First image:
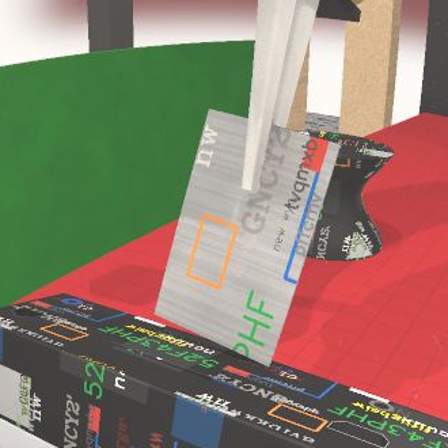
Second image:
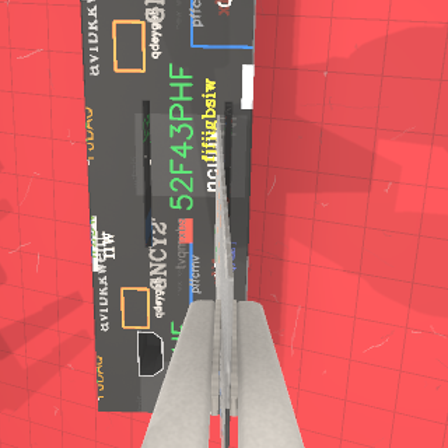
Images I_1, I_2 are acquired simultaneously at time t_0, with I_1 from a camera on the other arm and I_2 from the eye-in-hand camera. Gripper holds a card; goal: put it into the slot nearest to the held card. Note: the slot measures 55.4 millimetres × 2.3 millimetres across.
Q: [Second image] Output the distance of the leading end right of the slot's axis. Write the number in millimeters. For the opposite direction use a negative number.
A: -3.5
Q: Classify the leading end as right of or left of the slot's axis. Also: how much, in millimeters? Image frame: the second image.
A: Left, 3.5 mm
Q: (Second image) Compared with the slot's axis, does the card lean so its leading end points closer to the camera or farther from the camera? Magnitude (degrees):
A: Closer, 6 degrees
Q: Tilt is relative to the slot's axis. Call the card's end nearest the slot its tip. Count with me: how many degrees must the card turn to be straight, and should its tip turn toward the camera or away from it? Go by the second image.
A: 6 degrees, away from the camera.
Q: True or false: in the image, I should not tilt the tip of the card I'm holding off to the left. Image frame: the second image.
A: True
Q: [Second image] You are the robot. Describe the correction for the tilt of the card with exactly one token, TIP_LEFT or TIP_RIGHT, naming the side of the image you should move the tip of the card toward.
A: TIP_RIGHT
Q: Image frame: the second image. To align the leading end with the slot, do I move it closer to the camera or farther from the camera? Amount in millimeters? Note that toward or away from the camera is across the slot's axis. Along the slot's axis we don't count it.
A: Closer, 2.0 mm
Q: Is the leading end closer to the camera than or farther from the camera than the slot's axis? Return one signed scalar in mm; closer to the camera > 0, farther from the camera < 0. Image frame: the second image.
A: -2.0
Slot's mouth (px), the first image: [208, 346]
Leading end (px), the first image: [209, 339]
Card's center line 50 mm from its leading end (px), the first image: [245, 217]
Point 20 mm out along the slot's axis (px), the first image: [215, 298]
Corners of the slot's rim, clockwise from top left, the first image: [150, 328], [153, 327], [270, 366], [268, 367]
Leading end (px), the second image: [217, 187]
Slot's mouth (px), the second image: [227, 178]
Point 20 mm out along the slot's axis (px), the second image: [226, 199]
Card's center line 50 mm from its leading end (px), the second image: [221, 278]
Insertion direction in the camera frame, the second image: [0.01, -0.21, 0.98]
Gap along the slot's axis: 4.3 mm
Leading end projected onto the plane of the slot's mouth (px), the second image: [217, 182]
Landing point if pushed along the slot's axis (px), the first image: [207, 349]
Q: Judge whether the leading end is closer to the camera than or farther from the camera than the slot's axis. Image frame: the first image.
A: Closer
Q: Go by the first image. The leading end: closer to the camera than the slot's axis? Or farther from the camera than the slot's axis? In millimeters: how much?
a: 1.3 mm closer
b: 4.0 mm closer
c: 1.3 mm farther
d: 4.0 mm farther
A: b
